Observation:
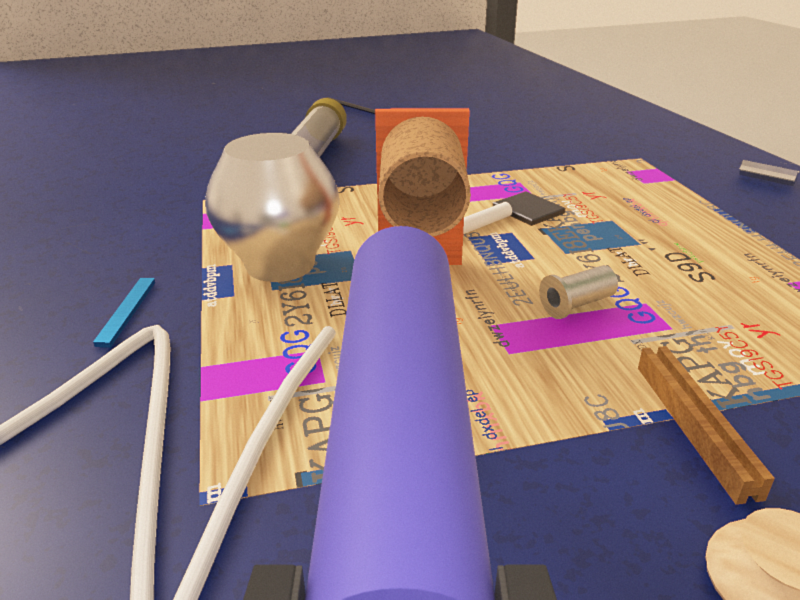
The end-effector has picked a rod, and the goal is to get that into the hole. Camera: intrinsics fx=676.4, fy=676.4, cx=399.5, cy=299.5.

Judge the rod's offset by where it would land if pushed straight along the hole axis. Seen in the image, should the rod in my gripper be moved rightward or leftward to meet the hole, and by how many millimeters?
Rightward, 10 mm
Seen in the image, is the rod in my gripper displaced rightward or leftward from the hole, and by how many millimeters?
Leftward, 10 mm
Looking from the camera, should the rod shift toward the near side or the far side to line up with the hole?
Far side
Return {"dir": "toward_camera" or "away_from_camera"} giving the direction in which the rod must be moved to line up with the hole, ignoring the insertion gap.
{"dir": "away_from_camera"}
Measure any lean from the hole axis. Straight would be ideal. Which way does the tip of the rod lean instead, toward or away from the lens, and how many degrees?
Away from the lens, 3°
